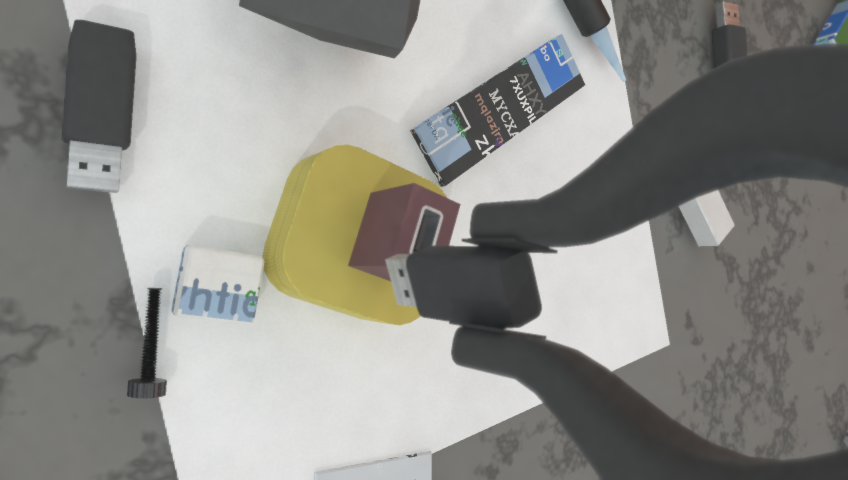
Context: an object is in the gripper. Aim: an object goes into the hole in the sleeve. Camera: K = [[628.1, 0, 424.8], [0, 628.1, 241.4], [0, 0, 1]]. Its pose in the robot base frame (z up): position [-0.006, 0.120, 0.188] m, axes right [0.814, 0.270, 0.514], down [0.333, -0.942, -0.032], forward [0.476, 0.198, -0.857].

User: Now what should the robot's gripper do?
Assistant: Tilt the object's back end 6.2° toward the viewer, pivoting on its leading end. Roll it 37.4° clockwise, as seen from its back end. Move the object 11.4 mm toward the top of the picture and 11.3 mm away from the viewer. Then slide it straight in.

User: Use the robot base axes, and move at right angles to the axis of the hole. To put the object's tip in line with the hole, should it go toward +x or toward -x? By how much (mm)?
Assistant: +x, 6.7 mm

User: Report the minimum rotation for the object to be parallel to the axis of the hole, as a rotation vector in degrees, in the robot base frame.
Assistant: [0, -6, 0]

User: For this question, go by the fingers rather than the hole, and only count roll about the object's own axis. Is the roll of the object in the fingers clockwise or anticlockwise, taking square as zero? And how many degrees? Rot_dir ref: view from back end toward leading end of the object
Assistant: anticlockwise, 28.9°

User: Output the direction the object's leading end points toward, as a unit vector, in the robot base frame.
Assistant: [-0.11, -0.01, -0.99]

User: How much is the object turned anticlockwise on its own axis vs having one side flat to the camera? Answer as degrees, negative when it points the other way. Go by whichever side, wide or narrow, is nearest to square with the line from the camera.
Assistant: 23.7
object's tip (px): x=397, y=279
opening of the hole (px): x=426, y=233
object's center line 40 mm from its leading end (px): x=512, y=288
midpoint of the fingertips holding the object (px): x=477, y=285
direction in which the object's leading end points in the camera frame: [-0.60, 0.00, 0.80]
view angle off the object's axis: 34.8°
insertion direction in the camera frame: [-0.51, 0.03, 0.86]
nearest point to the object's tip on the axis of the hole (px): x=435, y=233
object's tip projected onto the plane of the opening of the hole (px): x=389, y=278
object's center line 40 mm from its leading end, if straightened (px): x=496, y=282
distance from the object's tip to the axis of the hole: 16.0 mm
